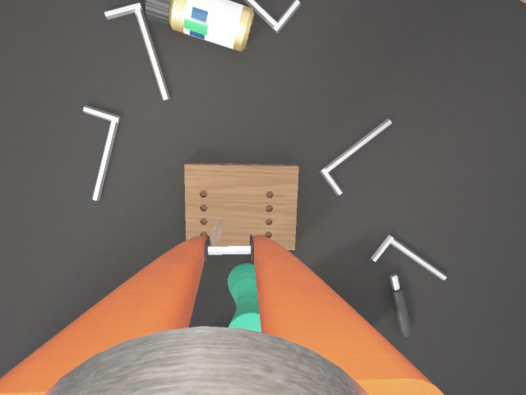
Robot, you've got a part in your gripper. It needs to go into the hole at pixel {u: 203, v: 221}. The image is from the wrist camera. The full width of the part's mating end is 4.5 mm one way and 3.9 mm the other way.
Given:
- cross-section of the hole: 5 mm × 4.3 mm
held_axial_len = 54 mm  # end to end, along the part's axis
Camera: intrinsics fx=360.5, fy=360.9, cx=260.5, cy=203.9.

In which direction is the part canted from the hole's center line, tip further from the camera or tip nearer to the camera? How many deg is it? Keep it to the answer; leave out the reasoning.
0.9° further
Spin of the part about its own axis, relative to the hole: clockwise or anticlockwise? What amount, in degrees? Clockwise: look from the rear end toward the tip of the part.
Unclear from this view: probably between 28.0° clockwise and 6.0° anticlockwise. I'd look again from closer, or from another side.
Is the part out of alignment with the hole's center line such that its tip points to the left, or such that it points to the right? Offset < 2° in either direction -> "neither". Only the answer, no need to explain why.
neither
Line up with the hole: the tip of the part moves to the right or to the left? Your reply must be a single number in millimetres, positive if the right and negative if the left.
-9
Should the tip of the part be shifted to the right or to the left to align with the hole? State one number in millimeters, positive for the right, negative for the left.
-9
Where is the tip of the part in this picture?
[219, 222]
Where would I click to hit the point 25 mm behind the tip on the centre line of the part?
[216, 234]
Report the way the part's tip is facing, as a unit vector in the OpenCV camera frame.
[-0.06, -0.20, 0.98]
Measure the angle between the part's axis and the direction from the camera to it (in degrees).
15.0
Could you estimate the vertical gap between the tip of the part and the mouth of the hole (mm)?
0
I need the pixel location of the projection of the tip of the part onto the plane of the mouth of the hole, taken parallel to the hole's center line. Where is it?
[219, 222]
